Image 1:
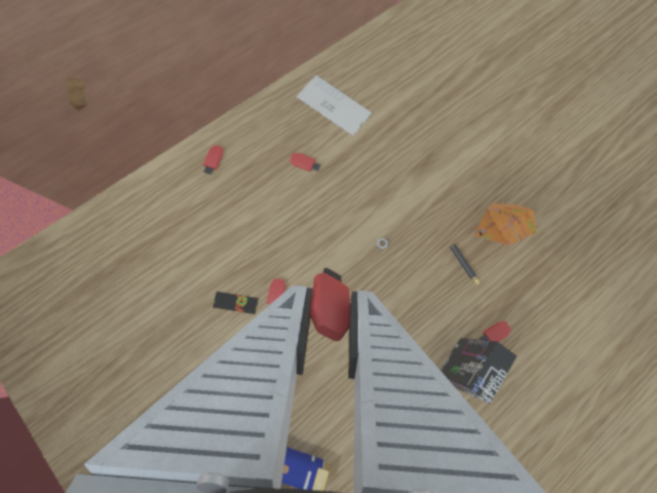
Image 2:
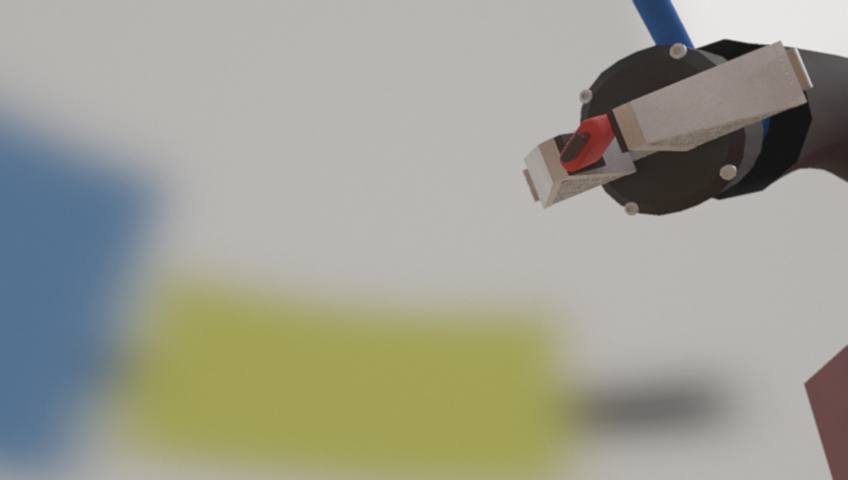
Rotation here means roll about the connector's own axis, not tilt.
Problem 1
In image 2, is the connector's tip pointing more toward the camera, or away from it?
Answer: Toward
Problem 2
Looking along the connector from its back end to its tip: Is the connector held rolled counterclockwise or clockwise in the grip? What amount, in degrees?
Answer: 31.3 deg clockwise
